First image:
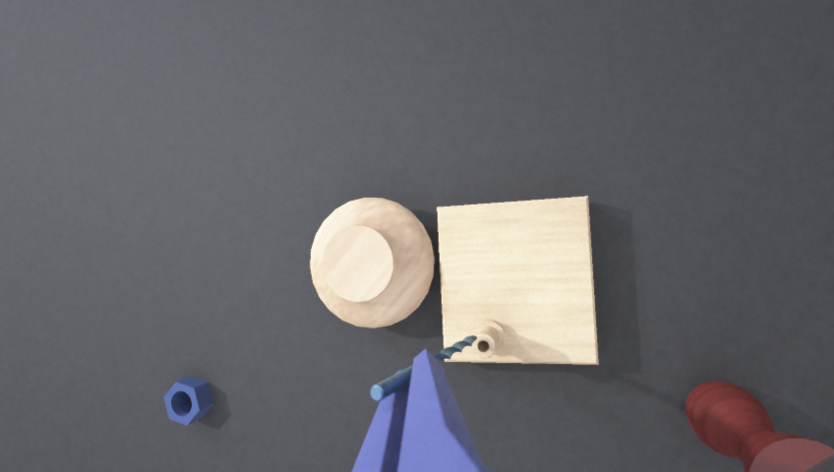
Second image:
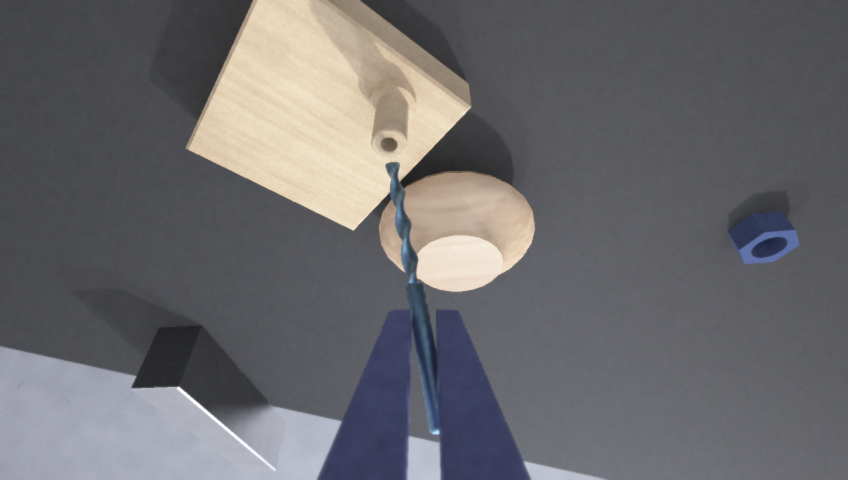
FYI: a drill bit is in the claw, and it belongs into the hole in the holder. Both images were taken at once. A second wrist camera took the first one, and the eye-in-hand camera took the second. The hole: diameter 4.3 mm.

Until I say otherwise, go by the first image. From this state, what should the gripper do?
Swing the drill bit's back end 12.5° right, pivoting on its leading end. Move the drill bit 3.4 mm right and 2.7 mm down in the image. Then slide it straight in.
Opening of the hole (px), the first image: (483,346)
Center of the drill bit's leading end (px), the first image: (473,339)
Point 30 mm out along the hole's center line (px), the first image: (471,368)
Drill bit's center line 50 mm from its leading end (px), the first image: (404,377)
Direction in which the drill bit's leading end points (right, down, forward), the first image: [0.46, 0.02, 0.89]
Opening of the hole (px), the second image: (389,144)
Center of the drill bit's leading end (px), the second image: (392,164)
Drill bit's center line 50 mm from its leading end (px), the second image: (427,357)
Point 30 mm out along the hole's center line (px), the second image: (380,234)
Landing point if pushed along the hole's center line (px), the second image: (393,158)
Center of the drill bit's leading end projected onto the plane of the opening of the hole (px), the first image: (474,338)
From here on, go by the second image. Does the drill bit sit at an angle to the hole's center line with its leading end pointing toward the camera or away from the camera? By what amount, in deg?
Toward, 6.5°
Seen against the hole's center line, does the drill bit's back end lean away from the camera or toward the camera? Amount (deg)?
Away, 6.5°
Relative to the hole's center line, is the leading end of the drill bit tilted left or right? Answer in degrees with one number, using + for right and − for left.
-10.7
